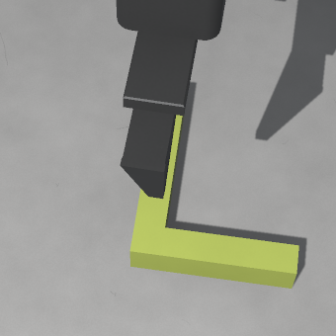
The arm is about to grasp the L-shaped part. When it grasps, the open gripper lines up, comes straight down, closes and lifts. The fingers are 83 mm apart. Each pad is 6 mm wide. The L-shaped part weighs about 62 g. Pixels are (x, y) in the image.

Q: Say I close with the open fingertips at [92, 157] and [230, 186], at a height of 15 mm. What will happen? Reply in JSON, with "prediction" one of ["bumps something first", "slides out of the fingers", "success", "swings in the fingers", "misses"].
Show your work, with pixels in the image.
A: Way in: clear.
The fingers overlap it by 7 mm from their tips.
Width at the pads: 17 mm
Once gripped, the pads press on it about 5° from head-on.
Weight: about 62 g
Center of mass: [186, 206], 26 mm horizontally from the middle of where it's gripped
The pads can hold that.
Answer: {"prediction": "success"}
